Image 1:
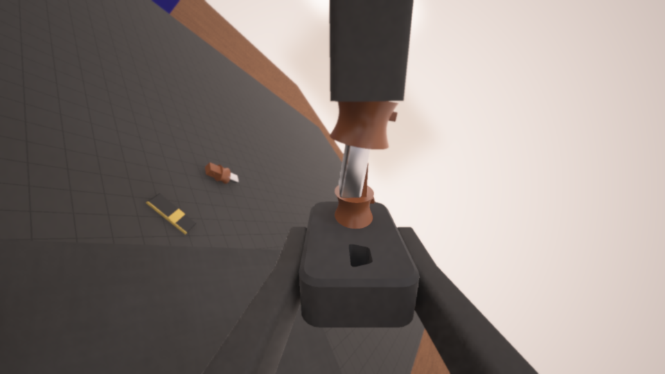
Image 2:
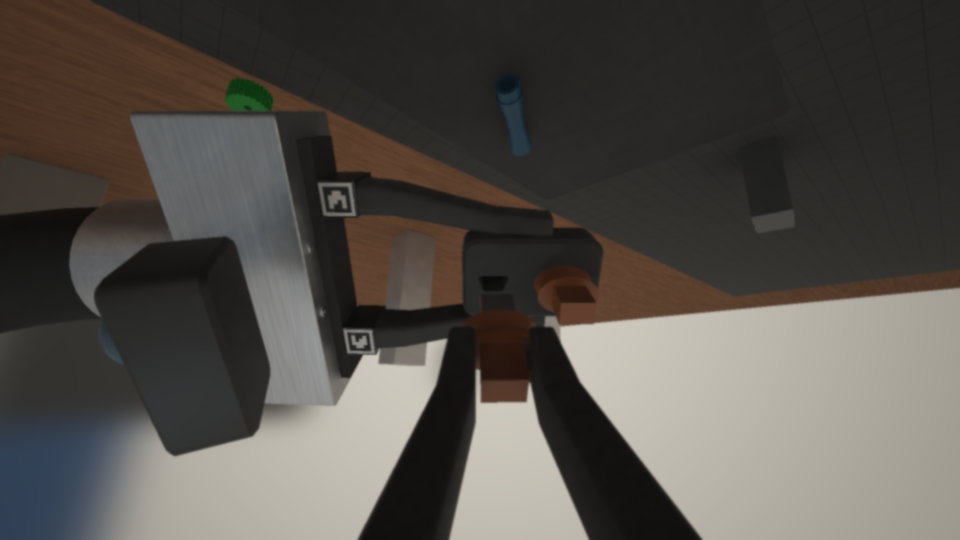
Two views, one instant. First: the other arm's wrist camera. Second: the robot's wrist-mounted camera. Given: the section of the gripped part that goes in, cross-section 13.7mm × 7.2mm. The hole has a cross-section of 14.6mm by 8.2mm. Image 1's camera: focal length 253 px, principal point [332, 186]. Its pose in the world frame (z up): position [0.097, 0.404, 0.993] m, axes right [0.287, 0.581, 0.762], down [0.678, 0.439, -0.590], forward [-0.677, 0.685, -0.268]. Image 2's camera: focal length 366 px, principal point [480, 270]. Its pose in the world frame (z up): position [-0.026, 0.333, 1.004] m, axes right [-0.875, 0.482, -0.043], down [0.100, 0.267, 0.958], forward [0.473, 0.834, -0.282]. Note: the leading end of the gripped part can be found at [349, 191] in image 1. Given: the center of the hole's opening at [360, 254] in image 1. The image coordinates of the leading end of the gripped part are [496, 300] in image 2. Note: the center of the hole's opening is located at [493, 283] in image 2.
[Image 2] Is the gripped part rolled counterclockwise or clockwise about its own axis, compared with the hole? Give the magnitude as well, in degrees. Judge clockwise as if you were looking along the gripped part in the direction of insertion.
0 degrees
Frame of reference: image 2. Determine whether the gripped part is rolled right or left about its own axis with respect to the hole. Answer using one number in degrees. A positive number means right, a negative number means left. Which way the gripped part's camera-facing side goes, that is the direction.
0
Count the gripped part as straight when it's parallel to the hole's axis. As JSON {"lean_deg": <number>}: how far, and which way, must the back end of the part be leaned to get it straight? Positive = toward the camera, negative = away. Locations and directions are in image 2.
{"lean_deg": 8}
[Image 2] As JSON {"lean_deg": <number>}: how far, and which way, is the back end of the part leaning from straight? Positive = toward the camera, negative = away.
{"lean_deg": -8}
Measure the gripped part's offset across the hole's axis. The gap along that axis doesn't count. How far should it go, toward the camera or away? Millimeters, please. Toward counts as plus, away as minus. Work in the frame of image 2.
-4.7 mm
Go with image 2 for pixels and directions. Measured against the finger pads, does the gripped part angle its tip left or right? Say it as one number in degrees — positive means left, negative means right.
0
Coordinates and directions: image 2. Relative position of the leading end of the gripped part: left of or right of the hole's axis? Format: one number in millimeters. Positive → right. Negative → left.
0.5
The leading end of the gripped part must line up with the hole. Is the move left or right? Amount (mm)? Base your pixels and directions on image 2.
Left, 0.5 mm
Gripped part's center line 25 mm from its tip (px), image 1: [362, 116]
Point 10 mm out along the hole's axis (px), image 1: [361, 231]
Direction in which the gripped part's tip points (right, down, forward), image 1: [-0.15, 0.93, 0.34]
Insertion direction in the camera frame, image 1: [0.00, 0.94, 0.34]
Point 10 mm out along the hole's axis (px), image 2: [494, 293]
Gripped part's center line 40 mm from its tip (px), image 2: [502, 375]
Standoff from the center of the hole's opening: 25.5 mm
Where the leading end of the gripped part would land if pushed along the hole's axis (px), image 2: [493, 274]
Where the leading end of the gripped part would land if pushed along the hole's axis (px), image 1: [347, 254]
